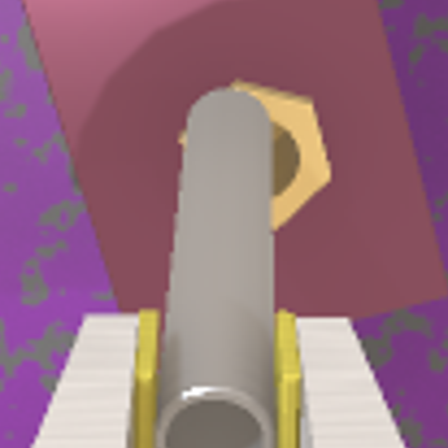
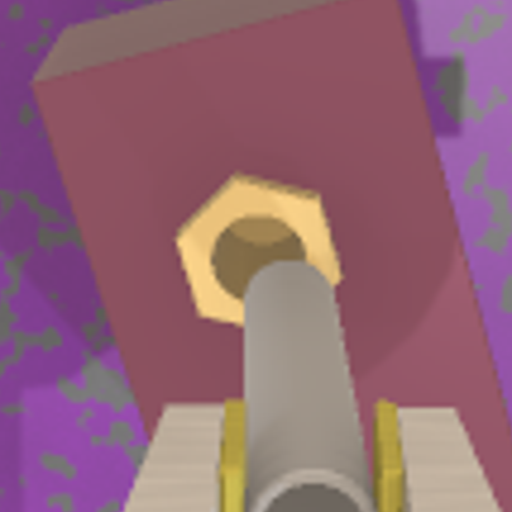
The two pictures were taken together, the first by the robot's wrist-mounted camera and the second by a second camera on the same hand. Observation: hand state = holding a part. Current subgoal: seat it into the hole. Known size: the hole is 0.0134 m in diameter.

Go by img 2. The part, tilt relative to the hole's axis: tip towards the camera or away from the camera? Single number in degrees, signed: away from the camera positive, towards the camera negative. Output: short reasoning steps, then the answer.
If it were straight, the part would be seen about 20° from end-on
It's seen about 15° from end-on
Its tail end leans 20 - 15 = 5° towards the camera, so its tip points away from the camera
So: 5
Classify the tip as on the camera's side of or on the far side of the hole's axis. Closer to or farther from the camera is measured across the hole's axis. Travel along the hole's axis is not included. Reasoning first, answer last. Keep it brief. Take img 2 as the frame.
Img 2: tip at (289, 303), hole at (258, 259)
Img 1: tip at (228, 127), hole at (256, 160)
Let g be the gap along the axis, d the offset away from img 2's camera, and s the offset to the right in img 2
s ≈ 4.6 mm
In img 2 it looks 5.9 mm out along the axis: 0.32 g + 0.95 d - 0.03 s = 5.9
In img 1 it looks -5.3 mm out along the axis: 0.31 g - 0.94 d - 0.13 s = -5.3
Solving: g = 2.0 mm, d = 5.7 mm
So: Far side
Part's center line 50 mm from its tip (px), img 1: (221, 279)
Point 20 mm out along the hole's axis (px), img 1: (260, 203)
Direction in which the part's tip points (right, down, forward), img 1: [0.03, -0.39, 0.92]
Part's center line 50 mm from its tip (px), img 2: (300, 414)
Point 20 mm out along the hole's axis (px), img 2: (255, 308)
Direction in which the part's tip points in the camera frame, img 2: [-0.03, -0.21, 0.98]
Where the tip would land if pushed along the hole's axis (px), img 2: (289, 298)
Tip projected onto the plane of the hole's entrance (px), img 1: (228, 123)
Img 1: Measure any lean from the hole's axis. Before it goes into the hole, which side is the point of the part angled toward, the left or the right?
It's angled toward the right.
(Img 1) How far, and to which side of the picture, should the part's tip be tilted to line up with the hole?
2° to the left
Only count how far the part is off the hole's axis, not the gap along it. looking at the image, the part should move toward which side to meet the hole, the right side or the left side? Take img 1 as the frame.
the right side
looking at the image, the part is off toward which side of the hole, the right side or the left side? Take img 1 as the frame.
the left side
